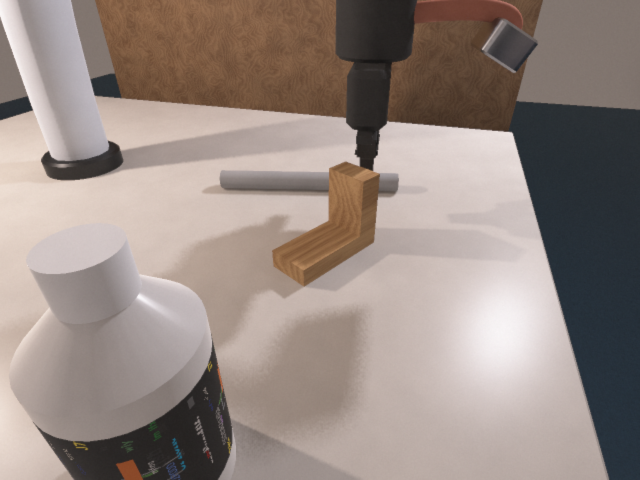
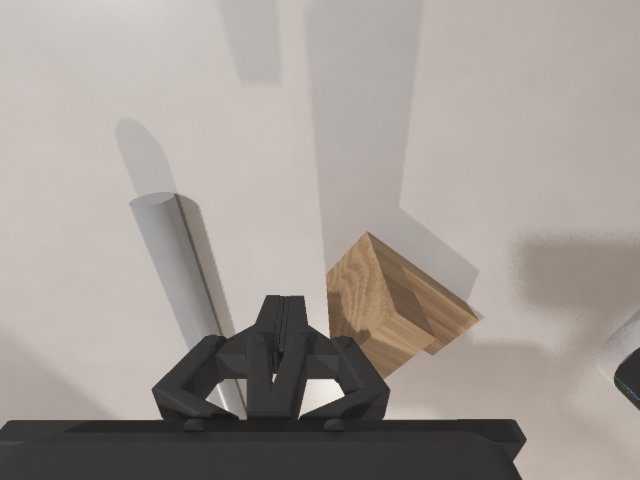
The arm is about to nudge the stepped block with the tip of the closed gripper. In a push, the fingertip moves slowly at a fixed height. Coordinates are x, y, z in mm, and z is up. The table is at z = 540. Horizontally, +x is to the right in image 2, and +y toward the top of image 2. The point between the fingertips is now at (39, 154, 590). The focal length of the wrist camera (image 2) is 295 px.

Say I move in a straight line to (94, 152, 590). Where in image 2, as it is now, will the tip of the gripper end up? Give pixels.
(411, 309)

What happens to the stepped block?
It slides, and turns clockwise by about 35° (seen from above).

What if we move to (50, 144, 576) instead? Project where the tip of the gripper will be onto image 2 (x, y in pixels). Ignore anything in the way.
(311, 304)

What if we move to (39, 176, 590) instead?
(282, 265)
